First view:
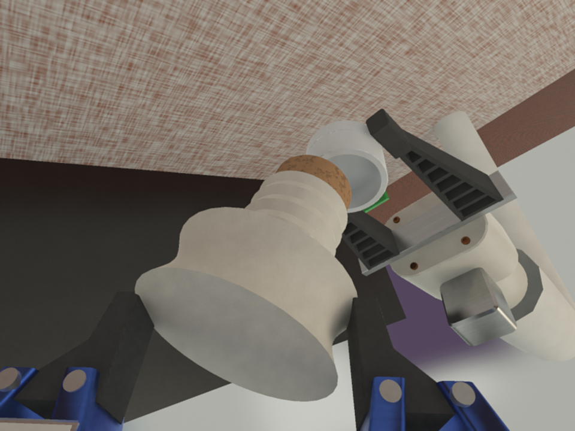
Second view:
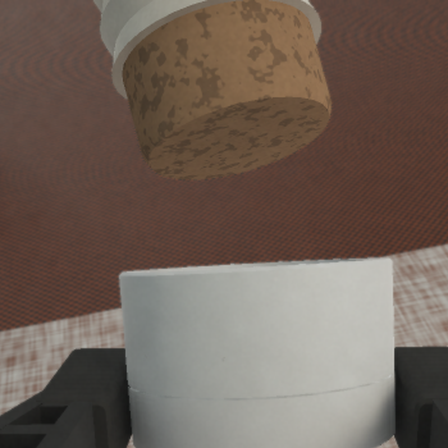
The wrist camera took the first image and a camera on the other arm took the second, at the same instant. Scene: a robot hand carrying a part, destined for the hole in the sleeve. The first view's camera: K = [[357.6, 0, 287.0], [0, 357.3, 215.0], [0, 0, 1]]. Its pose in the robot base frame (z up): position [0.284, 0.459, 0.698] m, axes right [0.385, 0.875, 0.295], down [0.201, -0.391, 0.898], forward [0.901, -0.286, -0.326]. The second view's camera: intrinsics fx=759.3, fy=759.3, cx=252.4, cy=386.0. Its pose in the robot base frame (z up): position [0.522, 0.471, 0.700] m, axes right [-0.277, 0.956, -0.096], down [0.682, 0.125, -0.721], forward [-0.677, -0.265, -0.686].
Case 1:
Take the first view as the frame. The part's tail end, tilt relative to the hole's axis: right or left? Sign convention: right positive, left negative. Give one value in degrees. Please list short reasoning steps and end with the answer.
Tip at (313, 187)
50 mm back along its center line: (261, 285)
If it were straight, that would be at (309, 294)
The difference has a component of 48.3 px left
At about 3.34 px/mm, that's 48.3 / 3.34 = 14.5 mm
Its tail end leans asin(14.5 / 50) = 17° that way, so its tip points right
Answer: -17
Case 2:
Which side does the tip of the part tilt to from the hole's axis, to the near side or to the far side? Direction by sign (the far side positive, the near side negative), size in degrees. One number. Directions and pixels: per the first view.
+2
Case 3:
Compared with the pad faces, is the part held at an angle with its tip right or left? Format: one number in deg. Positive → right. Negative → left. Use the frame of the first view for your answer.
+19
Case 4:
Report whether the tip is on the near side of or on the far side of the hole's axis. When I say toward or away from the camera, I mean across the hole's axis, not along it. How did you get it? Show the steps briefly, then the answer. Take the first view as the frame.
The first view: tip at (313, 187), hole at (345, 183)
The second view: tip at (239, 142), hole at (255, 265)
Let g be the gap along the axis, d the offset away from the first view's camera, and s the offset to the right in the first view
s ≈ -13.6 mm
In the first view it looks 0.4 mm out along the axis: 0.63 g + 0.78 d + 0.05 s = 0.4
In the second view it looks 19.5 mm out along the axis: 1.0 g - 0.01 d - 0.01 s = 19.5
Solving: g = 19.2 mm, d = -14.1 mm
Answer: Near side
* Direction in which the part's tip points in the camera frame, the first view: [0.36, -0.64, 0.68]
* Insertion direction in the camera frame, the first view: [0.07, -0.69, 0.72]
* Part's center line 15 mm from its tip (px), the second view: (216, 53)
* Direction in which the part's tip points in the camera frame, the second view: [0.25, 0.97, -0.04]
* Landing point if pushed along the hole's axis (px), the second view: (246, 263)
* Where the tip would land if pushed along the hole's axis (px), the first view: (314, 159)
